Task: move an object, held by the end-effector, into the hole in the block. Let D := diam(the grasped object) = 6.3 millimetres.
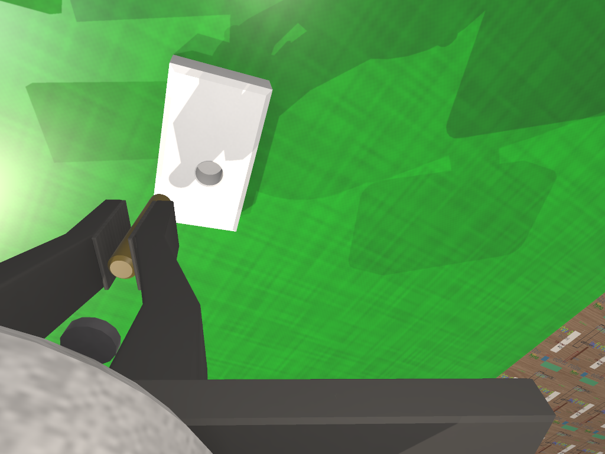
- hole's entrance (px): (209, 174)
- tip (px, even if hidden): (161, 202)
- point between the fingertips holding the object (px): (143, 224)
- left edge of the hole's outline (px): (195, 171)
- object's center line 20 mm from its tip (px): (139, 238)
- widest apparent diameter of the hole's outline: 28 px
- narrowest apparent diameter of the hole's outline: 24 px
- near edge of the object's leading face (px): (162, 195)
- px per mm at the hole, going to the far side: 3.0
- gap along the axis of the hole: 0.0065 m
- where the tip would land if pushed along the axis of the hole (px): (164, 191)
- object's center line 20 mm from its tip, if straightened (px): (151, 244)
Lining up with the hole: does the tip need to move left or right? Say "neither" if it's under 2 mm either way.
right
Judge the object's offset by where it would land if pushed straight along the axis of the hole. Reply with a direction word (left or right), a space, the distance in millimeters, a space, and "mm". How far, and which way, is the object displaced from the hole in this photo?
left 12.2 mm
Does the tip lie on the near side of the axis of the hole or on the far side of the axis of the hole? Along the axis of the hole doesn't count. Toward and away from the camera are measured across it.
far side
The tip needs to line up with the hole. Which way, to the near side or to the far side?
near side
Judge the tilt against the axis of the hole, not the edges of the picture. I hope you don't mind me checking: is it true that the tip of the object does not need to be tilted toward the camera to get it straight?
No
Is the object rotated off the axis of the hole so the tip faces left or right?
right
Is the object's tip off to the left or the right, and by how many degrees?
The right, 8.5°
